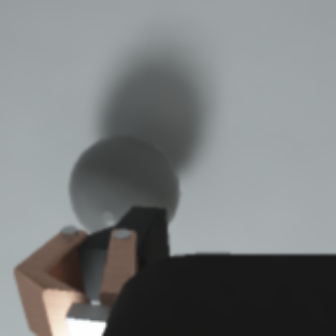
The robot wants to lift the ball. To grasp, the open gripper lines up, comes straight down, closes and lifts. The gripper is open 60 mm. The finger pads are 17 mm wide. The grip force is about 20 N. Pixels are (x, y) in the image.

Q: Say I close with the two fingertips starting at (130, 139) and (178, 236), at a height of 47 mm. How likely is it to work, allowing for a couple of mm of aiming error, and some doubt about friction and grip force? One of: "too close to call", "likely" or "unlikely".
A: unlikely
